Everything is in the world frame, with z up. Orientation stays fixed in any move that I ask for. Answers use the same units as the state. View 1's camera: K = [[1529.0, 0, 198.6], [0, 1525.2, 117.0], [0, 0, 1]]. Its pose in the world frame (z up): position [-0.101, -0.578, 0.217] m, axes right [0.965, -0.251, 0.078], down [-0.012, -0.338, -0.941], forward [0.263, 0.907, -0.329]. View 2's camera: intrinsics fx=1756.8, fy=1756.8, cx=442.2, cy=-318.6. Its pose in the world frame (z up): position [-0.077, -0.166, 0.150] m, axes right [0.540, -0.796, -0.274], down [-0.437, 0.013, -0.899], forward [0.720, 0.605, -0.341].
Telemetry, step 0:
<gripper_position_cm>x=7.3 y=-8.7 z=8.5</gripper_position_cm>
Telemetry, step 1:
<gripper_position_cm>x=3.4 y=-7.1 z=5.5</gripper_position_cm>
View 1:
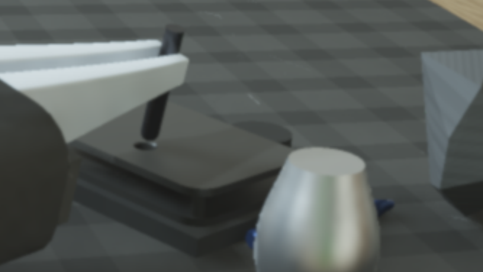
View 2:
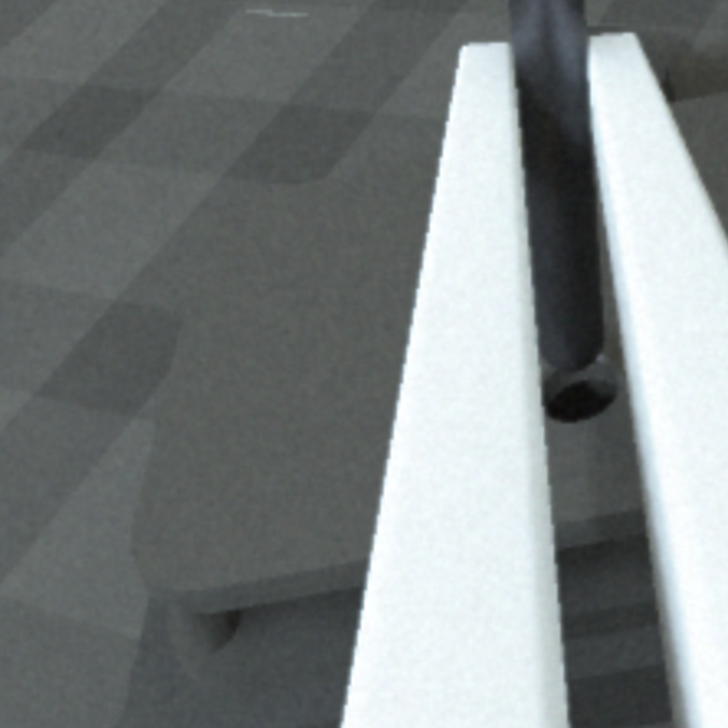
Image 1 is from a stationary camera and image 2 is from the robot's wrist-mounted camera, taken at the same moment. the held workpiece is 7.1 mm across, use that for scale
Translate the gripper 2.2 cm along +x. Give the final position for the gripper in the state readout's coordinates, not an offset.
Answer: x=5.6 y=-7.1 z=5.5
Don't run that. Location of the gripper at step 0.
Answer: x=7.3 y=-8.7 z=8.5
